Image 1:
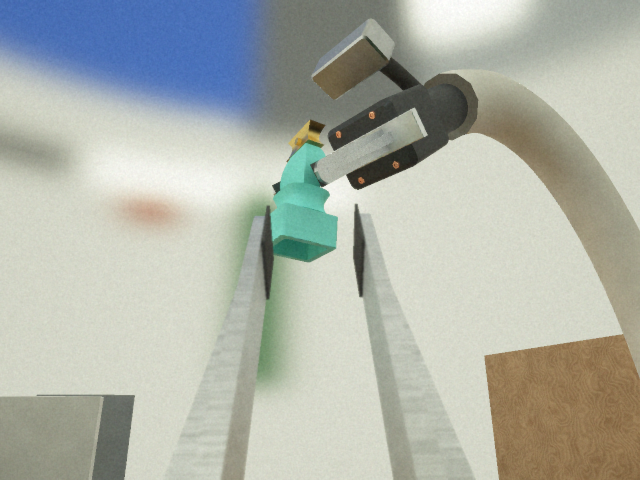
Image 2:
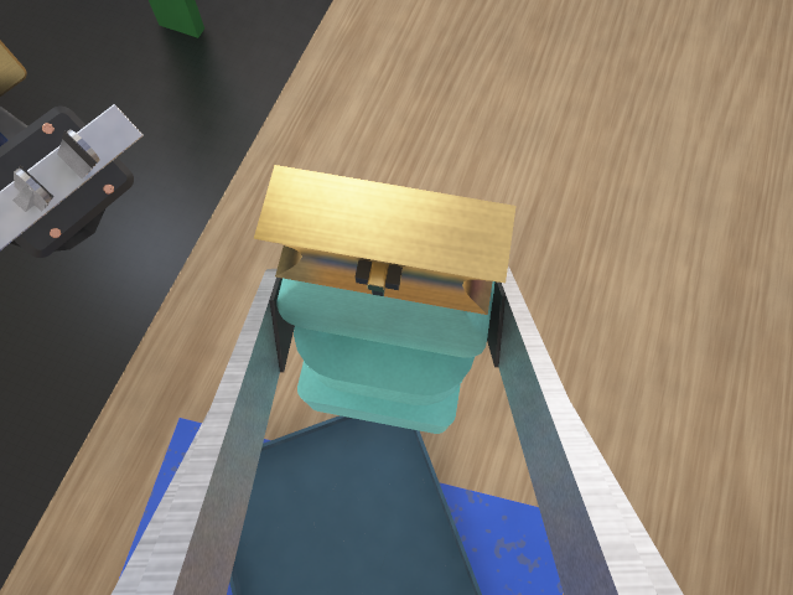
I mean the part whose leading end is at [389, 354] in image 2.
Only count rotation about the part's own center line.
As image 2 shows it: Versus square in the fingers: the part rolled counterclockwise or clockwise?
Clockwise

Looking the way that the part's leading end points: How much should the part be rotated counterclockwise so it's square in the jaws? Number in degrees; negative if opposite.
+12.1

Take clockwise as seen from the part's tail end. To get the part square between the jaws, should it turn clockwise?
No

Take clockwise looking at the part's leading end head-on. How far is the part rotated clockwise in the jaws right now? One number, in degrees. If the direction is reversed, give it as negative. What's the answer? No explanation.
-12.1
